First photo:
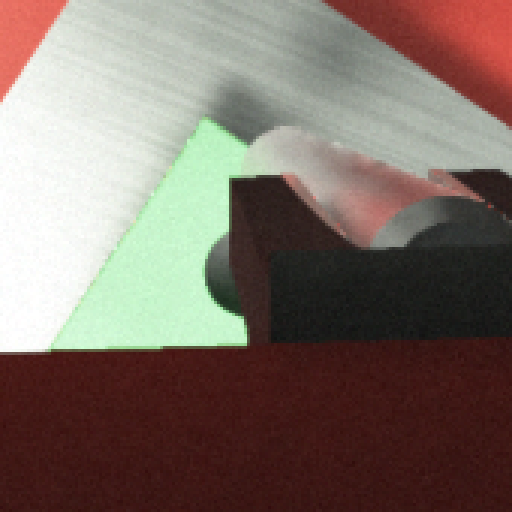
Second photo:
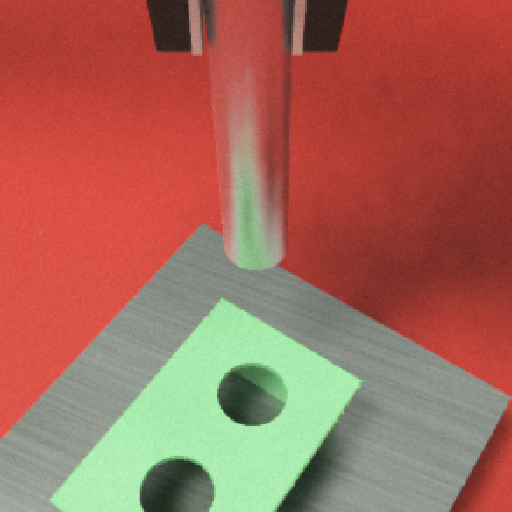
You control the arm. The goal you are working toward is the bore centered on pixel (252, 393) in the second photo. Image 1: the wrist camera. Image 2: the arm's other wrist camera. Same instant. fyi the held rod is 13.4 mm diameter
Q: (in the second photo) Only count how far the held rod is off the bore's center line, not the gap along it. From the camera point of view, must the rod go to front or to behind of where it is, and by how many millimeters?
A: To front, 18.4 mm

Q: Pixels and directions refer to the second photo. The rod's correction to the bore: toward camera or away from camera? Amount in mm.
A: Toward camera, 18.4 mm.

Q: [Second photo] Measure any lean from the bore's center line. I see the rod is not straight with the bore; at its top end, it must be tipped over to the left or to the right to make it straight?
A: It must be tipped to the right.

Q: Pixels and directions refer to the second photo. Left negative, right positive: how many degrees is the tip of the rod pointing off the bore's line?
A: 2°

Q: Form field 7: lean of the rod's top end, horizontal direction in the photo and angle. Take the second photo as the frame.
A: Left, 2°
